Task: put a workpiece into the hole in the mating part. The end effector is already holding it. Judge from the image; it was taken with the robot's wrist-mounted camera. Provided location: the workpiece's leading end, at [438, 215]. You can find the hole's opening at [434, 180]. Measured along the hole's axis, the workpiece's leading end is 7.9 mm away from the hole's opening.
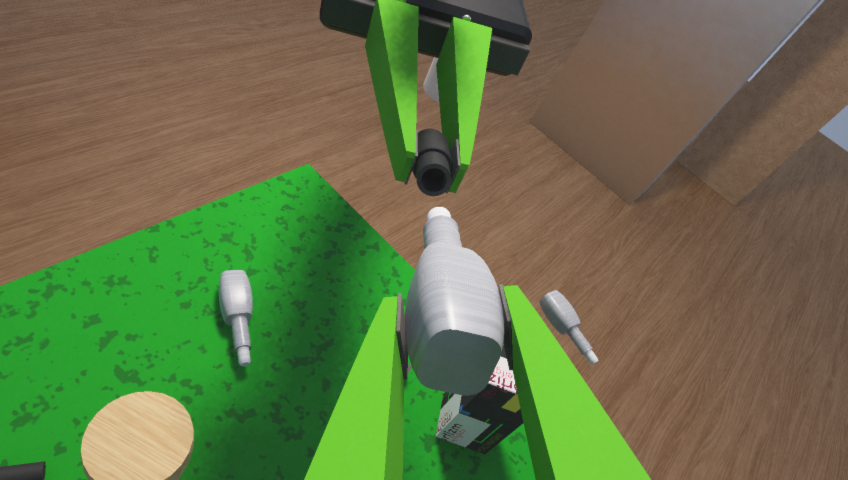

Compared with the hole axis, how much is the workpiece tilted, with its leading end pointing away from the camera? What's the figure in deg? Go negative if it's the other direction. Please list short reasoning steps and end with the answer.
Leading end at [438, 215]
50 mm back along its center line: [449, 293]
If it were straight, that would be at [448, 292]
The difference has a component of 1.4 px away from the camera
At about 3.0 px/mm, that's 1.4 / 3.0 = 0.5 mm
Its back end leans asin(0.5 / 50) = 1° that way, so its leading end points toward the camera
=> -1
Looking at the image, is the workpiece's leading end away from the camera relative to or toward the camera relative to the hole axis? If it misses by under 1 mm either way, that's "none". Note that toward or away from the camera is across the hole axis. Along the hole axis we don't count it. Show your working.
Leading end at [438, 215], hole at [434, 180]
Gap along the axis ≈ 7.9 mm
Pushed straight in, it lands at [437, 206]
Its miss has a component of 26.0 px away from the camera
Scale that way ≈ 2.51 px/mm
Offset = 26.0 / 2.51 = 10.4 mm
=> Away
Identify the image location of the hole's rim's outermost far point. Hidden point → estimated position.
[435, 191]
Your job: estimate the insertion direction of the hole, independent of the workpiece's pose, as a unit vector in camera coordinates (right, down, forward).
[-0.03, -0.47, 0.88]
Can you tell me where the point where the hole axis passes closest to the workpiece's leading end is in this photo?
[435, 188]
